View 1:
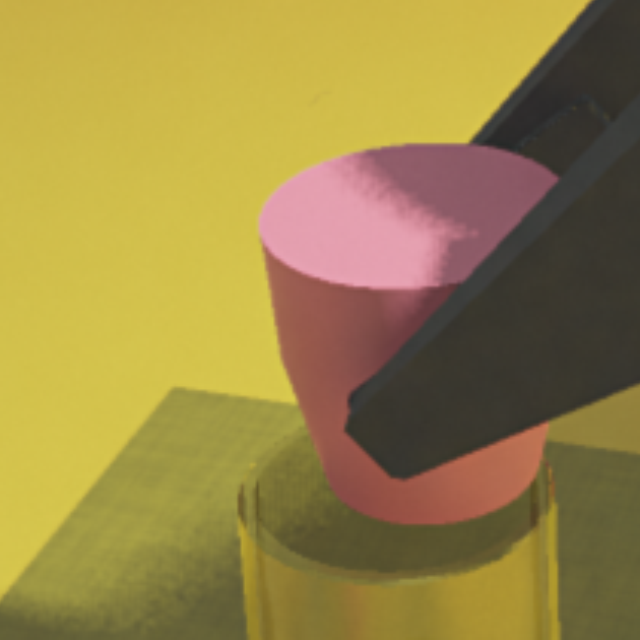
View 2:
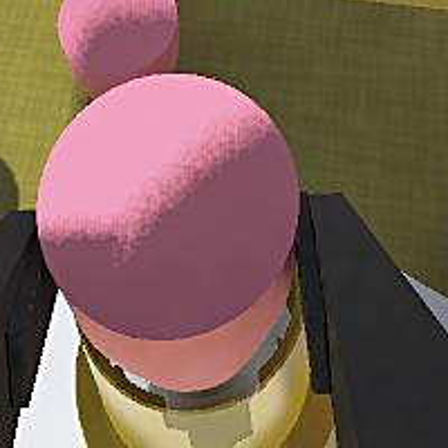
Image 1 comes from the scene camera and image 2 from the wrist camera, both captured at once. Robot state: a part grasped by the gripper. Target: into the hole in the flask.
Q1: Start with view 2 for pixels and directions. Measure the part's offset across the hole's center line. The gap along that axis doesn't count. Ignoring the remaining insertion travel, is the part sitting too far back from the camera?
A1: No.
